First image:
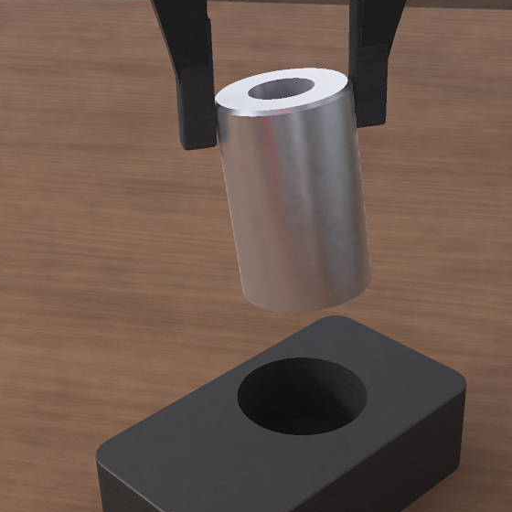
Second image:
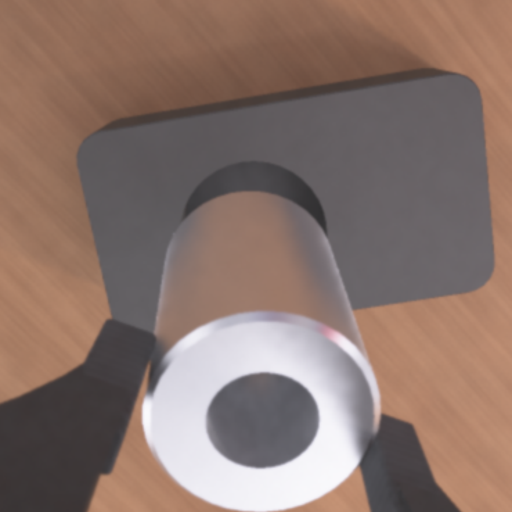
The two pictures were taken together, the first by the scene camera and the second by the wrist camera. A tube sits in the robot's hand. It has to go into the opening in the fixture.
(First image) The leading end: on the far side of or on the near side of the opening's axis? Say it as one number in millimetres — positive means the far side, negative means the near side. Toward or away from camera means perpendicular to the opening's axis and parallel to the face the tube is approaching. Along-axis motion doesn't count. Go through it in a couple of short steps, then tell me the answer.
The first image: leading end at [306, 281], opening at [301, 394]
The second image: leading end at [249, 271], opening at [253, 234]
Let g be the gap along the axis, d the offset away from the first image's camera, and s the offset to the right in the first image
s ≈ 1.7 mm
In the first image it looks 32.3 mm out along the axis: 0.8 g + 0.6 d = 32.3
In the second image it looks 8.2 mm out along the axis: 0.24 g + 0.79 d - 0.56 s = 8.2
Solving: g = 41.0 mm, d = -0.9 mm
Final answer: -0.9
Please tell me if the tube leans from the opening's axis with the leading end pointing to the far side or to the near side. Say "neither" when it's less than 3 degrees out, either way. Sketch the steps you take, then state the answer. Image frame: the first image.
If it were straight, the tube would be seen about 59° from end-on
It's seen about 64° from end-on
Its rear end leans 64 - 59 = 5° to the far side, so its leading end points to the near side
Final answer: Near side
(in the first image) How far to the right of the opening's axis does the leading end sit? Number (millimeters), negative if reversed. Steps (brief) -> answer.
Leading end at [306, 281], opening at [301, 394]
Gap along the axis ≈ 41.1 mm
Pushed straight in, it lands at [307, 396]
Its miss has a component of 5.6 px right
Scale that way ≈ 3.26 px/mm
Offset = 5.6 / 3.26 = 1.7 mm
Final answer: +1.7
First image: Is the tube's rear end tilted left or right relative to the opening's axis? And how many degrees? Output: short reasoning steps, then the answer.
Leading end at [306, 281]
50 mm back along its center line: [284, 115]
If it were straight, that would be at [305, 118]
The difference has a component of 21.2 px left
At about 3.79 px/mm, that's 21.2 / 3.79 = 5.6 mm
Its rear end leans asin(5.6 / 50) = 6° that way, so its leading end points right
Final answer: 6 degrees left
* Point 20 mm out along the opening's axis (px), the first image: [301, 340]
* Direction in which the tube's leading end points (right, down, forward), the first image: [0.15, 0.88, 0.45]
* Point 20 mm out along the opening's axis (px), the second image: [253, 254]
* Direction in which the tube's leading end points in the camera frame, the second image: [-0.05, -0.41, 0.91]
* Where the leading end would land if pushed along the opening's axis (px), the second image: [250, 228]
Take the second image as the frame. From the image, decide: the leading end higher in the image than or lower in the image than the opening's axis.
Higher
